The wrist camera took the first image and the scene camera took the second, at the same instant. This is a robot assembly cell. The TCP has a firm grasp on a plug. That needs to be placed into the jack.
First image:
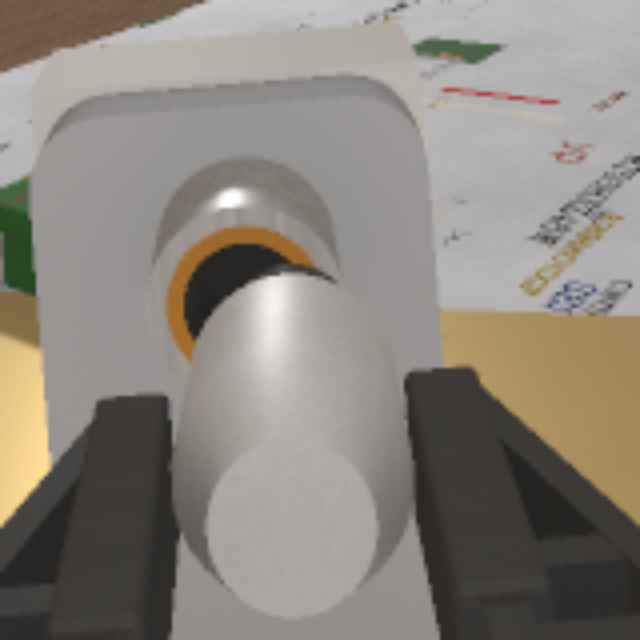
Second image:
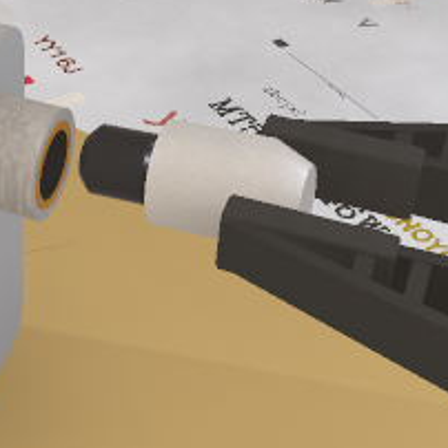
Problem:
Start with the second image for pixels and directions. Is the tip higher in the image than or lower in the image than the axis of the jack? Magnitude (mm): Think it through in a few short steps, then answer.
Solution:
Tip at [88, 156], jack at [53, 164]
Gap along the axis ≈ 4.7 mm
Pushed straight in, it lands at [63, 150]
Its miss has a component of 16.6 px toward the top of the picture
Scale that way ≈ 5.61 px/mm
Offset = 16.6 / 5.61 = 3.0 mm
Answer: 3.0 mm higher
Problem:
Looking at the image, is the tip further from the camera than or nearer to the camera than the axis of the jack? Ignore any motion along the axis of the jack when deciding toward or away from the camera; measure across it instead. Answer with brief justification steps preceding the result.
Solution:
The second image: tip at [88, 156], jack at [53, 164]
The first image: tip at [293, 322], jack at [245, 304]
Let g be the gap along the axis, d the offset away from the second image's camera, and s the offset downward in the second image
s ≈ -3.0 mm
In the second image it looks 5.6 mm out along the axis: 0.96 g + 0.29 d = 5.6
In the first image it looks 4.8 mm across the axis (right is positive): 0.83 d - 0.56 s = 4.8
Solving: g = 4.7 mm, d = 3.8 mm
Answer: Further
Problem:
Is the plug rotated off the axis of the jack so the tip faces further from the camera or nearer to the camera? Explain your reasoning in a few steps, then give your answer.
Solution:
If it were straight, the plug would be seen about 75° from end-on
It's seen about 70° from end-on
Its back end leans 75 - 70 = 5° nearer to the camera, so its tip points further from the camera
Answer: Further
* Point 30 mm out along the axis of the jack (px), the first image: [244, 470]
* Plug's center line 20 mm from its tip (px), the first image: [292, 410]
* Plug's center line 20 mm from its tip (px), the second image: [197, 178]
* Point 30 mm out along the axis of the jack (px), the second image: [220, 208]
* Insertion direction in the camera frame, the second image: [-0.91, -0.23, 0.35]
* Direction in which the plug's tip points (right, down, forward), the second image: [-0.89, -0.17, 0.42]
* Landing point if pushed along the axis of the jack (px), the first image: [291, 301]
